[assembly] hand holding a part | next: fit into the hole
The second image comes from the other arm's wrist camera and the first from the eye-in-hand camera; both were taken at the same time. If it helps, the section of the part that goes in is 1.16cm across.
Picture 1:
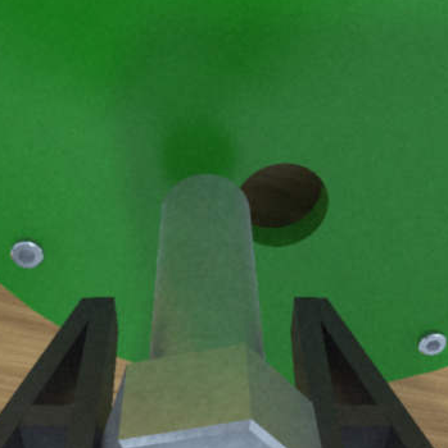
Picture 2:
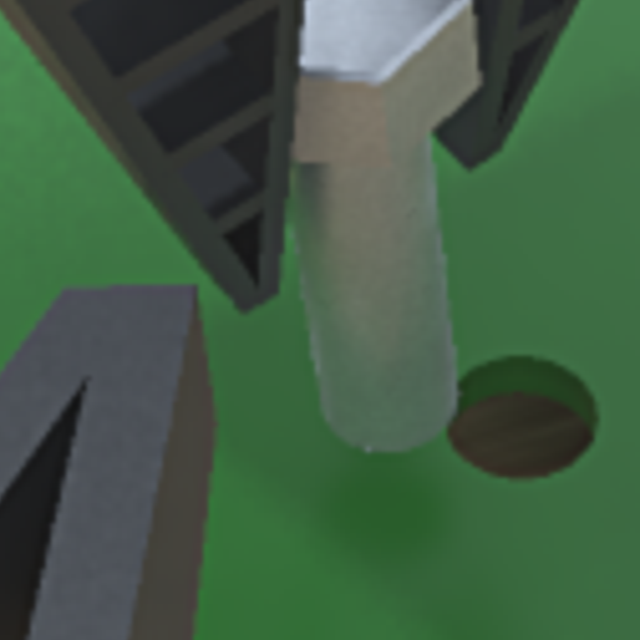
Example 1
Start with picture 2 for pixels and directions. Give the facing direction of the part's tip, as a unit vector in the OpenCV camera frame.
[0.01, 0.59, 0.81]

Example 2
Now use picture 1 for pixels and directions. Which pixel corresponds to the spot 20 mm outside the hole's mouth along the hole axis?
(303,289)

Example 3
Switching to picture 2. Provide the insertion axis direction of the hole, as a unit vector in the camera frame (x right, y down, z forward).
[-0.05, 0.60, 0.80]

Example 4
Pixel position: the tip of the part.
(390,397)

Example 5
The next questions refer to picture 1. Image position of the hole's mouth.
(280,206)

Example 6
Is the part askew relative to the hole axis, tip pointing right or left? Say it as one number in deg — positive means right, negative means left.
+3

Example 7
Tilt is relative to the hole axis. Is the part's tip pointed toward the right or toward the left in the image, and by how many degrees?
Toward the right, 3°

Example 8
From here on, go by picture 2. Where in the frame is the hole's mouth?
(520,416)

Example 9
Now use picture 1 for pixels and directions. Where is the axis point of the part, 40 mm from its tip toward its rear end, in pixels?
(207,430)

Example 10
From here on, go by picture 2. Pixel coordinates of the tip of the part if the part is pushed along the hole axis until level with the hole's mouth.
(391,453)

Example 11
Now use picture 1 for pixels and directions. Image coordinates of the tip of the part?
(205,214)

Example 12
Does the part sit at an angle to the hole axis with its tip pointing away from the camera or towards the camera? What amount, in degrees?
Away, 3 deg

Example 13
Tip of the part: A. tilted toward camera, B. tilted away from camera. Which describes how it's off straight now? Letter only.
B

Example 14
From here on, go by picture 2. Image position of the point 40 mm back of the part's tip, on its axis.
(344,70)

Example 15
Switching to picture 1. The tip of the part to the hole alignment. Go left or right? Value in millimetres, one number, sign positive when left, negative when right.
-10.3

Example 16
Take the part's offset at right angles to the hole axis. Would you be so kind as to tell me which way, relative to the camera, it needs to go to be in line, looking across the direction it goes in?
Away from the camera

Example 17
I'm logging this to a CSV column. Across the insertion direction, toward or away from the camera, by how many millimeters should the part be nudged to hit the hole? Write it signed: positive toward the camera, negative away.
-6.0

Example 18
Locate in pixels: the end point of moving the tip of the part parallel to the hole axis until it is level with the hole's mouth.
(202,185)
